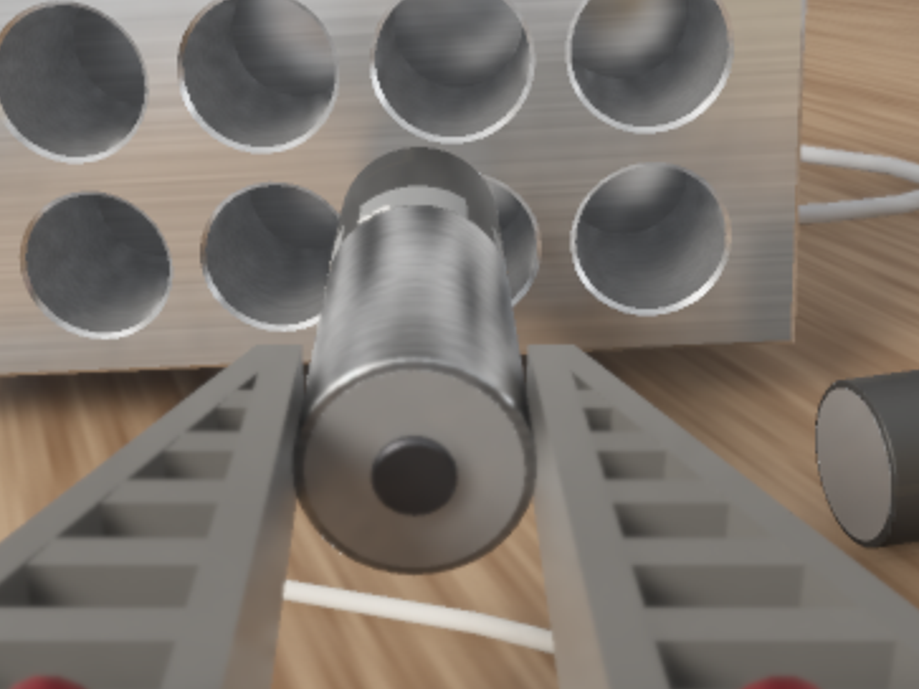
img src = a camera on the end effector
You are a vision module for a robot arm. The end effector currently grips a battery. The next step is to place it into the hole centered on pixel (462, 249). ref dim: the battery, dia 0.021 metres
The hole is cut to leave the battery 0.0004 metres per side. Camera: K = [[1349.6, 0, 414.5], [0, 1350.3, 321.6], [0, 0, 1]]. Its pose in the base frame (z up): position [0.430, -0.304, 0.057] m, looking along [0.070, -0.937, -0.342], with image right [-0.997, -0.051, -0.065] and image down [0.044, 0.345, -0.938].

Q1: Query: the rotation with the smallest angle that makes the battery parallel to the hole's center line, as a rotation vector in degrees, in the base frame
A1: [2, 0, -2]
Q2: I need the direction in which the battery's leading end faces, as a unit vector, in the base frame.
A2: [0.04, -1.00, 0.03]
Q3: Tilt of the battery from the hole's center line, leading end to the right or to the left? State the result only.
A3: left
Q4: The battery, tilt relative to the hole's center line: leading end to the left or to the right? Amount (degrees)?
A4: left, 3°
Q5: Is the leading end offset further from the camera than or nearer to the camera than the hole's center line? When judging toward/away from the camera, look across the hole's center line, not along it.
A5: nearer
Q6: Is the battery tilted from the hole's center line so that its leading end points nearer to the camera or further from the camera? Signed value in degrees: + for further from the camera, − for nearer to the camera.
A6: -1
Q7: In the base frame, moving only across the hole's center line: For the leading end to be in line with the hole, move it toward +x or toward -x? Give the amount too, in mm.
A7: -x, 5.0 mm
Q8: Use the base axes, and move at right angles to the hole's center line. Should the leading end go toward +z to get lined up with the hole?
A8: no
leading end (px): (419, 222)
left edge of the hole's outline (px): (388, 240)
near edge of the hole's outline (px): (470, 177)
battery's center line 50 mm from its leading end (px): (416, 376)
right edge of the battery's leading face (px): (497, 230)
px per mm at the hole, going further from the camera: 6.5
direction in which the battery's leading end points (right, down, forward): [0.01, -0.37, 0.93]
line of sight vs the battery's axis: 18°
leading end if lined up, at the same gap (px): (460, 283)
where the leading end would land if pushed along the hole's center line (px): (424, 192)
